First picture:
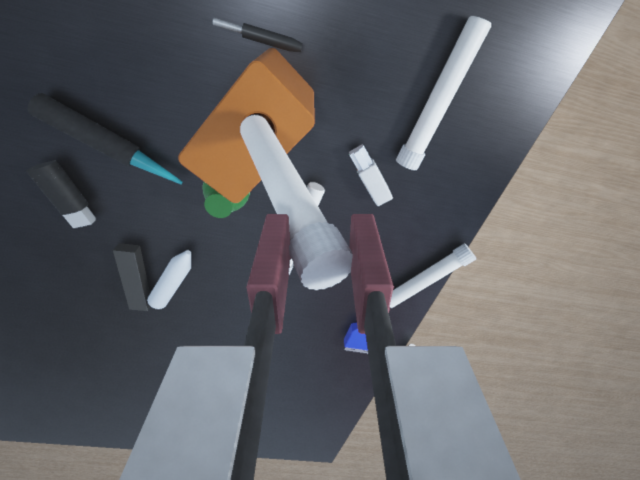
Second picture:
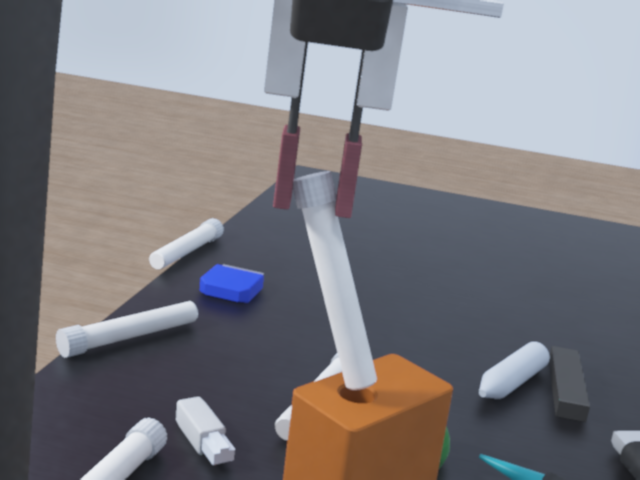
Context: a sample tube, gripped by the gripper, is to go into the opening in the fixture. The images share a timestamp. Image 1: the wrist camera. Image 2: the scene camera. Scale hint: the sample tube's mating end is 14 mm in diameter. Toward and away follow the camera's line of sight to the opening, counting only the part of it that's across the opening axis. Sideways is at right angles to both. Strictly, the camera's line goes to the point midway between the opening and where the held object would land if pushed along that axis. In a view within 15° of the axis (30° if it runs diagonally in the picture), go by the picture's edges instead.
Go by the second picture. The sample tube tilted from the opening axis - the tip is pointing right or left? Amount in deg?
21° right
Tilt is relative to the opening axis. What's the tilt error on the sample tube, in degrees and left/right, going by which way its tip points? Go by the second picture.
21° right
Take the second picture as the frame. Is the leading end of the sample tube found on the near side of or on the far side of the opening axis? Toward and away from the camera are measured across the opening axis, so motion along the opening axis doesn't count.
Near side
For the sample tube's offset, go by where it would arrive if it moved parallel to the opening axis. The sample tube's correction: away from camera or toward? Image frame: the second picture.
Away from the camera.
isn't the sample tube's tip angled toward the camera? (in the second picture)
yes
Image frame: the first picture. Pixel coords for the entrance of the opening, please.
(258, 129)
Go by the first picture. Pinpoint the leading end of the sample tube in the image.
(254, 128)
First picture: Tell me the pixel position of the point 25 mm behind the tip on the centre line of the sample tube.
(267, 153)
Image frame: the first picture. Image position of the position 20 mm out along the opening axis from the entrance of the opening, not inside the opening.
(252, 143)
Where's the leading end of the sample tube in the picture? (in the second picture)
(361, 384)
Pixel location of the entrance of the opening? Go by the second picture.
(357, 392)
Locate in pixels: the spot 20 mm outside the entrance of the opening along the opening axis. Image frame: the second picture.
(363, 352)
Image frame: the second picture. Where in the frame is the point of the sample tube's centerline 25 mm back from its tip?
(348, 330)
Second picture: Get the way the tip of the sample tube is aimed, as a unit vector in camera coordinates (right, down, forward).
[0.24, 0.96, 0.14]
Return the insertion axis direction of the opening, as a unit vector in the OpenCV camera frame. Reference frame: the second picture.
[-0.11, 0.94, 0.33]
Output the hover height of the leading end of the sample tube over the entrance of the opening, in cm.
0.59
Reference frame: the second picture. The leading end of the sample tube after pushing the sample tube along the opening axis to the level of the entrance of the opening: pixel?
(360, 395)
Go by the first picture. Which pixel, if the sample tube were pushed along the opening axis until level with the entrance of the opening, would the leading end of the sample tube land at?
(255, 125)
